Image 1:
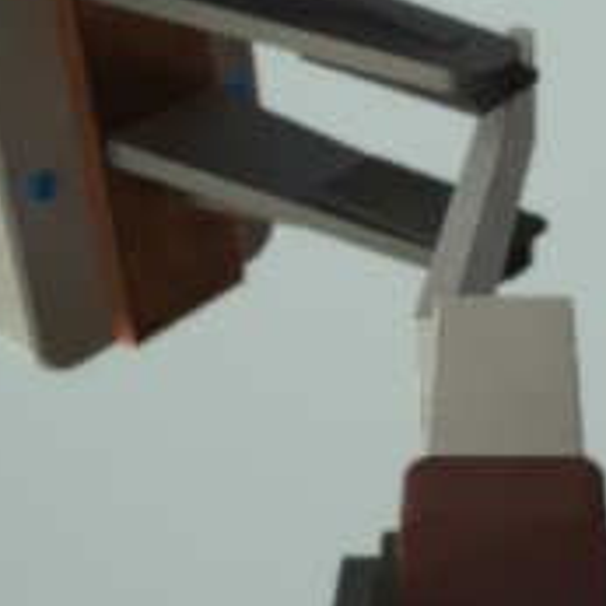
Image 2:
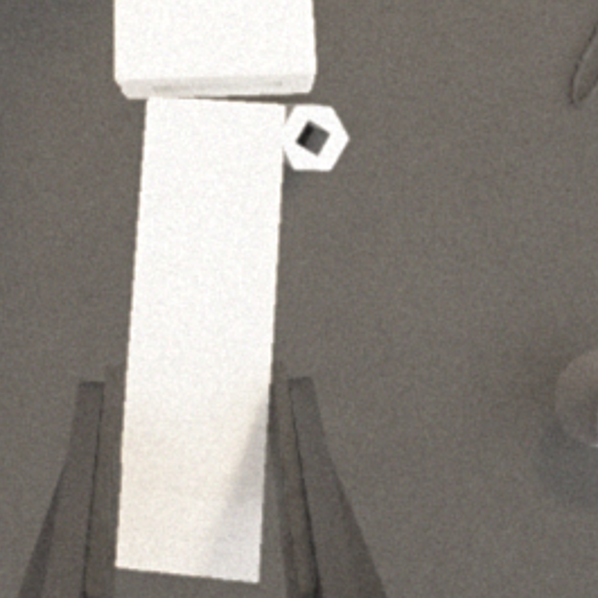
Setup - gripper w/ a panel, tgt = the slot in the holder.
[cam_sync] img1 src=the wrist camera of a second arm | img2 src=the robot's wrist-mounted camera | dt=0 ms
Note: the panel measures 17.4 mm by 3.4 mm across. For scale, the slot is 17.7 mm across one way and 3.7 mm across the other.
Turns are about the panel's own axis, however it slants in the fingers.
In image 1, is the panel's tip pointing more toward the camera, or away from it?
Toward

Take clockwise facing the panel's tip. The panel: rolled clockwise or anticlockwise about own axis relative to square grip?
Clockwise
